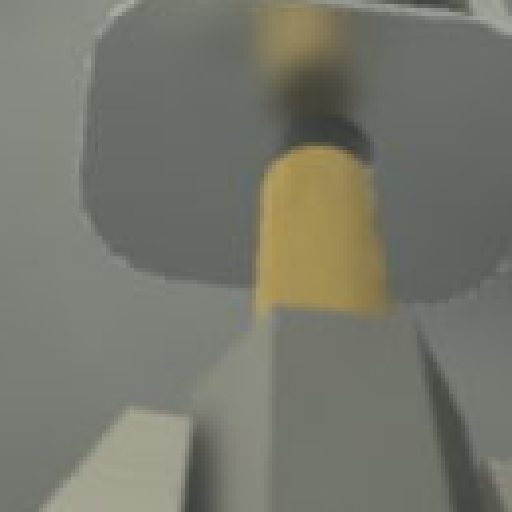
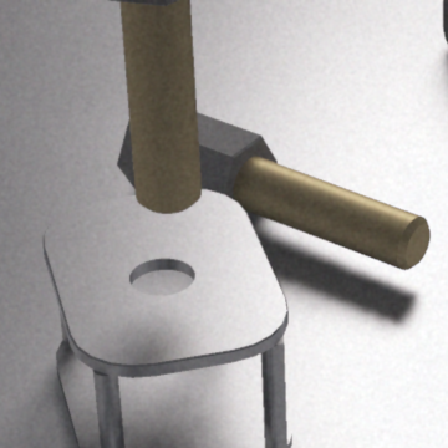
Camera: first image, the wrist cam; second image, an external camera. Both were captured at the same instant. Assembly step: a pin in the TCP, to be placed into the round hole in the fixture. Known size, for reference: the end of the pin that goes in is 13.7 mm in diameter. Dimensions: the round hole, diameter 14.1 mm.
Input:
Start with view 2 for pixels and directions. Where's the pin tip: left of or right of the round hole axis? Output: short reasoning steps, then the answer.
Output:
Tip at (169, 200), round hole at (162, 276)
Gap along the axis ≈ 17.7 mm
Pushed straight in, it lands at (174, 270)
Its miss has a component of 12.2 px right
Scale that way ≈ 4.72 px/mm
Offset = 12.2 / 4.72 = 2.6 mm
=> right
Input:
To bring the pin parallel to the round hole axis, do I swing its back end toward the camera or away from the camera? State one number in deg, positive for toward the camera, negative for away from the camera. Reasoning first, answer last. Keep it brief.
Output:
If it were straight, the pin would be seen about 58° from end-on
It's seen about 58° from end-on
Its back end leans 58 - 58 = 0°
=> 0
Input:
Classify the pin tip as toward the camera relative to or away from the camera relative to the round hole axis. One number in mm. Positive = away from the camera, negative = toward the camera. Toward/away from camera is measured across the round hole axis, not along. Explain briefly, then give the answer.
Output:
View 2: tip at (169, 200), round hole at (162, 276)
View 1: tip at (317, 190), round hole at (323, 160)
Let g be the gap along the axis, d the offset away from view 2's camera, and s the offset to the right in view 2
s ≈ 2.6 mm
In view 2 it looks 15.7 mm out along the axis: 0.83 g + 0.56 d = 15.7
In view 1 it looks -1.0 mm across the axis (right is positive): -0.94 d + 0.35 s = -1.0
Solving: g = 17.5 mm, d = 2.0 mm
=> 2.0
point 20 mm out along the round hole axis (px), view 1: (327, 219)
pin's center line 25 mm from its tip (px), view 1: (321, 281)
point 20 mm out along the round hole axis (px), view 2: (156, 196)
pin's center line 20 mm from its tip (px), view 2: (163, 116)
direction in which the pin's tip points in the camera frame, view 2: [0.04, 0.81, 0.59]
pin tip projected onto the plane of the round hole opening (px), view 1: (315, 140)
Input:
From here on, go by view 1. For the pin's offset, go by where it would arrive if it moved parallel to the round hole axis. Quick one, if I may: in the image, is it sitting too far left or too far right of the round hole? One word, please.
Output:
left
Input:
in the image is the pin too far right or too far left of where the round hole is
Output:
too far left
